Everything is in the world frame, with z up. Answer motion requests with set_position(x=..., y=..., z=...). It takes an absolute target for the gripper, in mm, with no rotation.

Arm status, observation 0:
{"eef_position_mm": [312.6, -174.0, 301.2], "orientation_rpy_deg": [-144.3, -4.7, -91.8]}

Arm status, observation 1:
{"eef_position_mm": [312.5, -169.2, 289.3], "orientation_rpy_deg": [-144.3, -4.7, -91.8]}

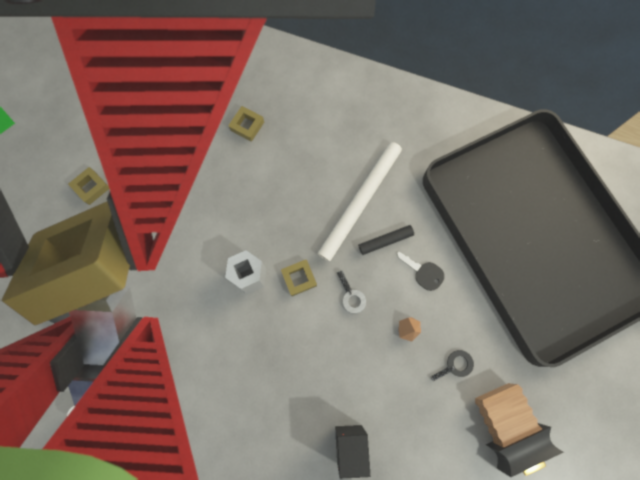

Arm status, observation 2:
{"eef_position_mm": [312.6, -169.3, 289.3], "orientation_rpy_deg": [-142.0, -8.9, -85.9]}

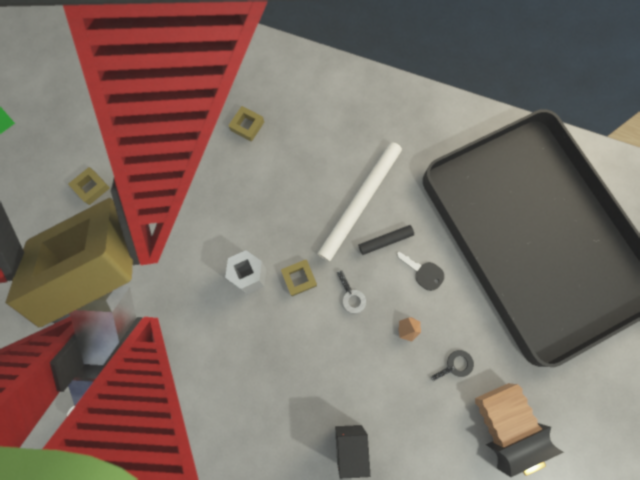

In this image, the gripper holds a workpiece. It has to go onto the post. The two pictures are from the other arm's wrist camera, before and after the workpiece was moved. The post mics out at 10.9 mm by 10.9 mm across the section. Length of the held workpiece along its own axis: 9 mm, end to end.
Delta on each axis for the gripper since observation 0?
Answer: [0.0, 4.7, -11.9]
